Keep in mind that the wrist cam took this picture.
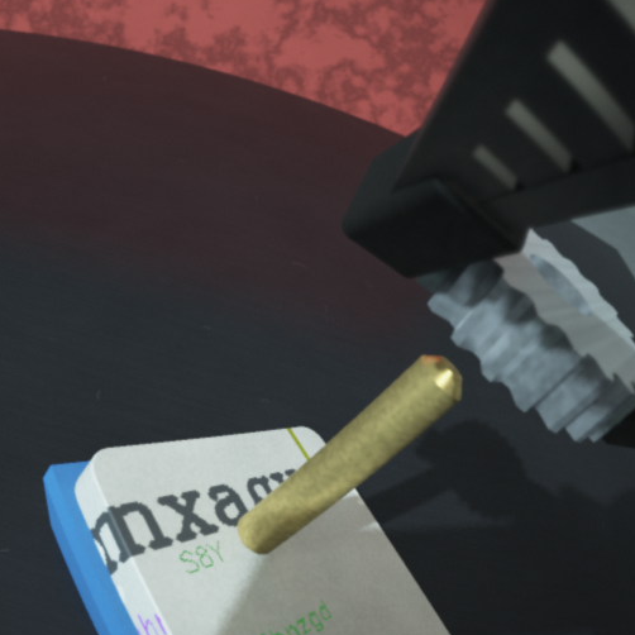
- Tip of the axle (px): [451, 368]
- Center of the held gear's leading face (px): [519, 331]
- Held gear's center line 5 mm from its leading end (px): [546, 301]
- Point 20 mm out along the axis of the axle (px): [564, 257]
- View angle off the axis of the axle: 78 deg
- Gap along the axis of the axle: 9.8 mm
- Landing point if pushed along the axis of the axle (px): [459, 386]
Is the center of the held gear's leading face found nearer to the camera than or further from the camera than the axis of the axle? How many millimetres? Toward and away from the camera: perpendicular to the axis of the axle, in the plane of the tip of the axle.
Nearer, 3.4 mm
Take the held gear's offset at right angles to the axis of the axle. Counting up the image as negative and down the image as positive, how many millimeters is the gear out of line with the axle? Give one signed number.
+2.4 mm
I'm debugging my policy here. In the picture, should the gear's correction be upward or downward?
Upward
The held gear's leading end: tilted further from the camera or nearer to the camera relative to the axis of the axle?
Further
